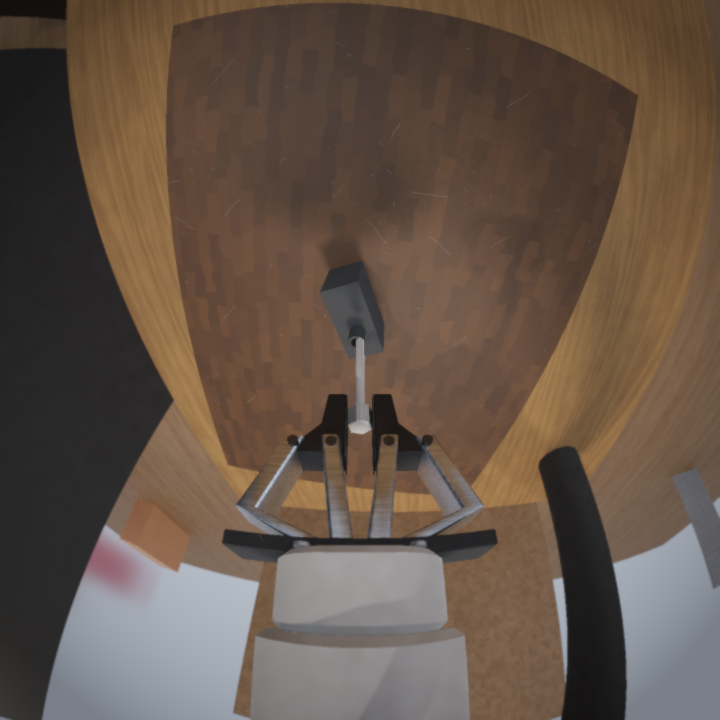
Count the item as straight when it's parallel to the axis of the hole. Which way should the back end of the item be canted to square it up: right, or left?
It should be canted left.

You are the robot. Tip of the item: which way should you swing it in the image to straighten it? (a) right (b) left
a

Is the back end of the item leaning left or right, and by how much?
Right, 5°

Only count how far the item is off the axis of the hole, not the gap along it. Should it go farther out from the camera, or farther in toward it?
Farther out from the camera, 6.8 mm.

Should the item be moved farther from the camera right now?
Yes

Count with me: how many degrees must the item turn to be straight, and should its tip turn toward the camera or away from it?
4 degrees, away from the camera.

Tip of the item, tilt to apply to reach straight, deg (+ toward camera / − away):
-4°

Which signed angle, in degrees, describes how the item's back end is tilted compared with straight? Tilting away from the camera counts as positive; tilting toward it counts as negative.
+4°

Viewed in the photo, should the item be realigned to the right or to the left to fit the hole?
Left

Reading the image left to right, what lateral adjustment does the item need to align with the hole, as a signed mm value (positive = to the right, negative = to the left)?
-2.0 mm

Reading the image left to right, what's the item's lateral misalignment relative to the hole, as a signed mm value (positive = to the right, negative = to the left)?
+2.0 mm
